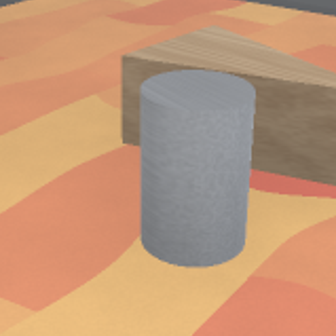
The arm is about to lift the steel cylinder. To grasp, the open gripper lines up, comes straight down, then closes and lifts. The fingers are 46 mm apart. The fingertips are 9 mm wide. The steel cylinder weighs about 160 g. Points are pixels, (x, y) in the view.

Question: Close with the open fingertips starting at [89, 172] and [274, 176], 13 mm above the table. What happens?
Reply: It's held firmly, and lifts cleanly.
